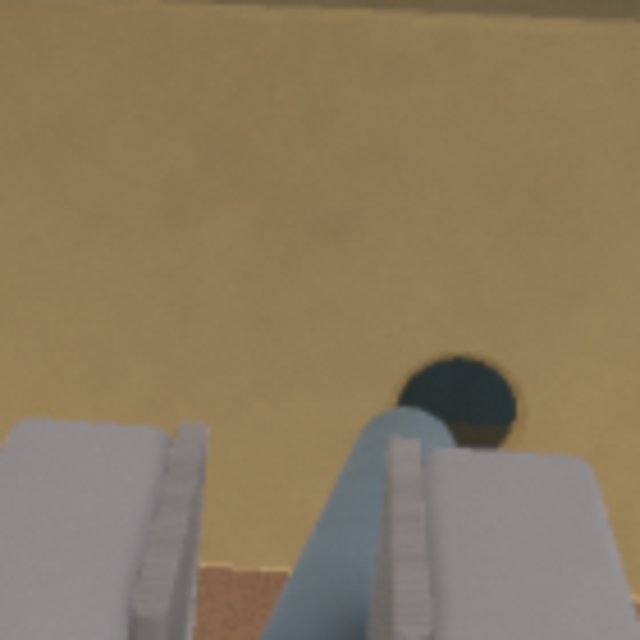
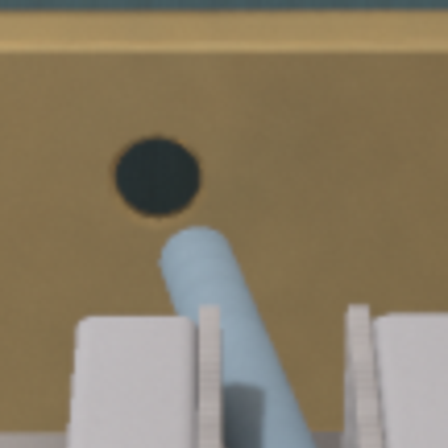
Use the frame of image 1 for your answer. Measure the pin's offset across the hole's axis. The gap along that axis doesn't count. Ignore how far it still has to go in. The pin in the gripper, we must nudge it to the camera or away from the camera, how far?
Away from the camera, 2.9 mm.
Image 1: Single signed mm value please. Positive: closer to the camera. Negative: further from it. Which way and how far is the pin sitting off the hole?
2.9
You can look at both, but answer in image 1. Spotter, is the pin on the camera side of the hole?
Yes
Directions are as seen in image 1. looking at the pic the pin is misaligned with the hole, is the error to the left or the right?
to the left
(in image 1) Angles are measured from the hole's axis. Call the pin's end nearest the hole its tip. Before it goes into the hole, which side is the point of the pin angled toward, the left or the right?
It's angled toward the right.
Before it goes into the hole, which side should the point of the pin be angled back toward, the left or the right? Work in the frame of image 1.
It should be angled back toward the left.
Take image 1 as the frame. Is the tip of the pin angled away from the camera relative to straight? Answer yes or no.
yes
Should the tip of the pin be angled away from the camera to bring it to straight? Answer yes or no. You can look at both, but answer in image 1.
no
